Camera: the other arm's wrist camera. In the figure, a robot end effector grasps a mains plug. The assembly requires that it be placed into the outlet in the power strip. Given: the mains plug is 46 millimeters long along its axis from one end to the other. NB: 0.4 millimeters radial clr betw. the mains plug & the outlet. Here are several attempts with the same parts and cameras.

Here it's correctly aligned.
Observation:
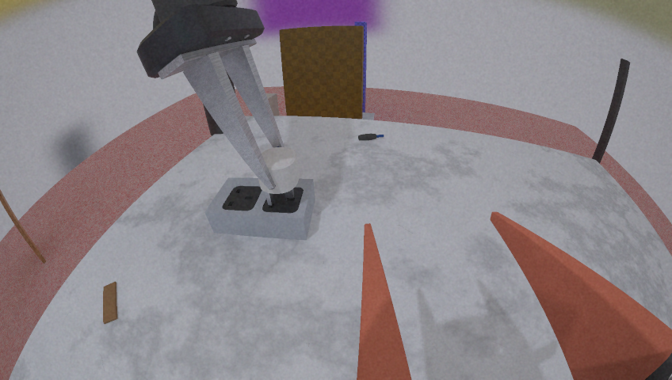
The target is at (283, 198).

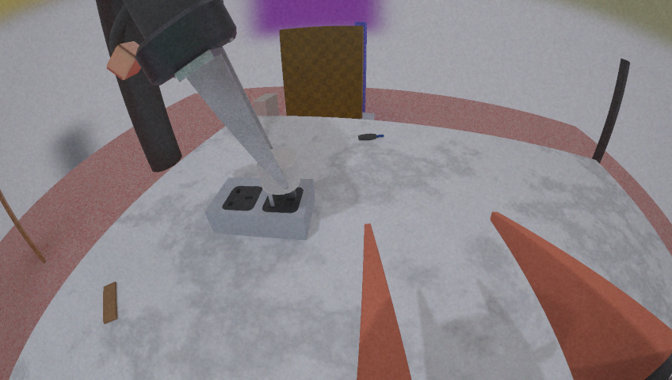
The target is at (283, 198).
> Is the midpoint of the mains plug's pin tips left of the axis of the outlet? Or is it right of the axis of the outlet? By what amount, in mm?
1.9 mm right

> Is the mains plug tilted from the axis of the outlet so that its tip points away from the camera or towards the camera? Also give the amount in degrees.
1° away
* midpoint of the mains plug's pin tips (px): (284, 197)

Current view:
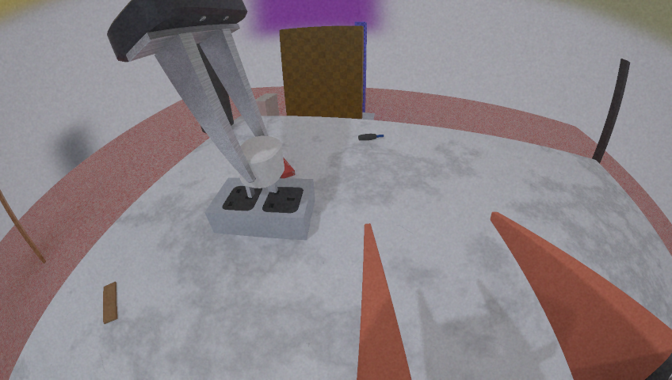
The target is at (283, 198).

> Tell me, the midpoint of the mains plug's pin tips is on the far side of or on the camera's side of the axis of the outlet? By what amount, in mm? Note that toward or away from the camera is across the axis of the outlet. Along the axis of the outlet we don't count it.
8.5 mm to the camera's side

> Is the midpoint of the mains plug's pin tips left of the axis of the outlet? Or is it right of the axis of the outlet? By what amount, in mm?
14.7 mm left

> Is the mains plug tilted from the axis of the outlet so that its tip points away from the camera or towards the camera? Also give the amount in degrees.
5° away
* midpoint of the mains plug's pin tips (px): (266, 189)

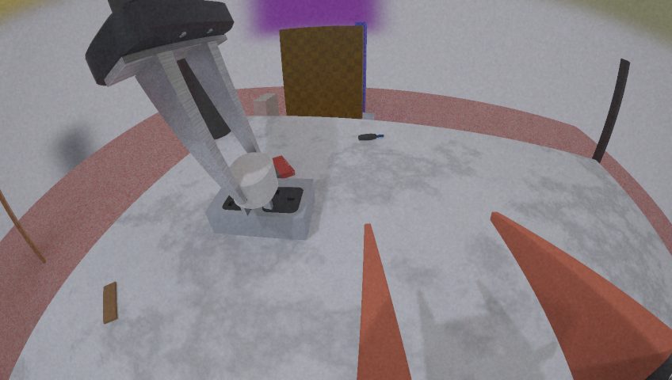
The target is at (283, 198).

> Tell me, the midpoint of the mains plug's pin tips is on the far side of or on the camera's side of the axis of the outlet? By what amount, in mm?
20.5 mm to the camera's side

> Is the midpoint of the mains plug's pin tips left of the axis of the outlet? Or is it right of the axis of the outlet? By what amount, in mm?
22.0 mm left

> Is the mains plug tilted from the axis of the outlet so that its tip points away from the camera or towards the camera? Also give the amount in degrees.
7° away
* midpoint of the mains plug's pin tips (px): (261, 206)

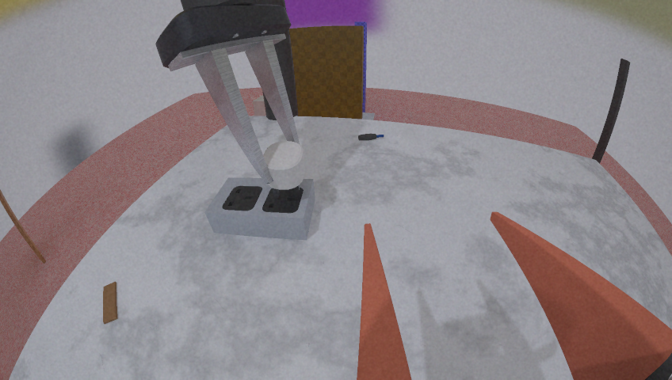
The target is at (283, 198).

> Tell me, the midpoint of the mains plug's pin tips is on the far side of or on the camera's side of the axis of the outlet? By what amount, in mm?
9.7 mm to the far side

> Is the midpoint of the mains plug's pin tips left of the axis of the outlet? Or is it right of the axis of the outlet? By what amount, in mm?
6.9 mm right

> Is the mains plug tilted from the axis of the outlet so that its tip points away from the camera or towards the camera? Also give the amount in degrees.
10° away
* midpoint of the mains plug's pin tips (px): (288, 188)

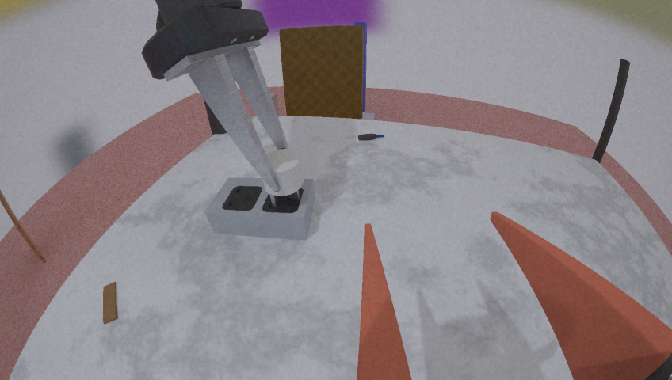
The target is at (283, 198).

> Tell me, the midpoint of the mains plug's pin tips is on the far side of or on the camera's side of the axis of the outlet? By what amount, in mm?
1.6 mm to the camera's side

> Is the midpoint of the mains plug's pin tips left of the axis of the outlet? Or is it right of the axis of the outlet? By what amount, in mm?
4.9 mm right

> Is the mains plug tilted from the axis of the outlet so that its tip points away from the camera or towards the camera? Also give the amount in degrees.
1° towards
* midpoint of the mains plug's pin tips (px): (288, 198)
